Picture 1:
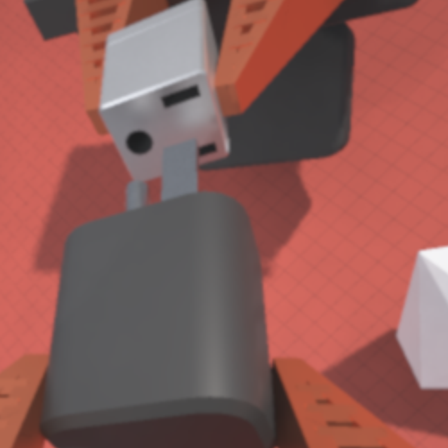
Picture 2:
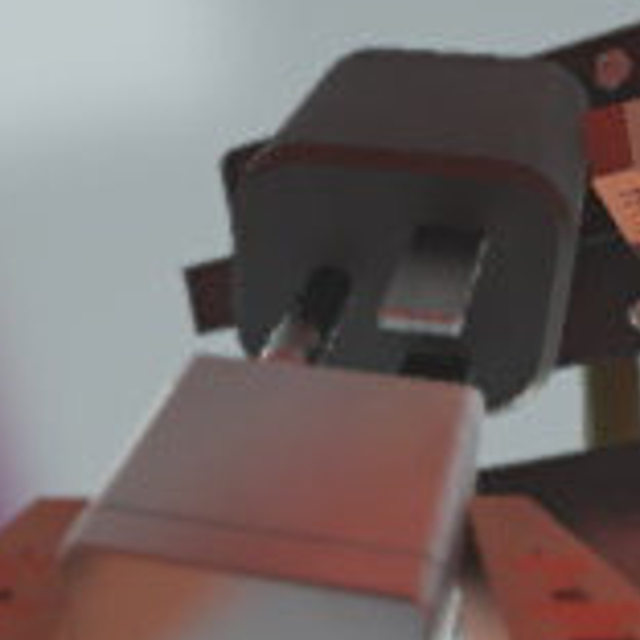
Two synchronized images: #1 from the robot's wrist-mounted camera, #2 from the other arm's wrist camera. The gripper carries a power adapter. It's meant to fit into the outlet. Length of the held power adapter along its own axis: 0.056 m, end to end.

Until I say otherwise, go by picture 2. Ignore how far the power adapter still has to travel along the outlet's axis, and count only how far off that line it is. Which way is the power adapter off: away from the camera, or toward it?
toward
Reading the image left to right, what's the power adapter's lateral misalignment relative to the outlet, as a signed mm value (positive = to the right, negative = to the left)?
-1.2 mm
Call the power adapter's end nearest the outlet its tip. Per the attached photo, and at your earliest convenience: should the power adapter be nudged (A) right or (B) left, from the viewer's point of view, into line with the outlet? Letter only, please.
A
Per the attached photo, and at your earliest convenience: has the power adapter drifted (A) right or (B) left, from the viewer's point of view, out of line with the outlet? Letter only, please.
B
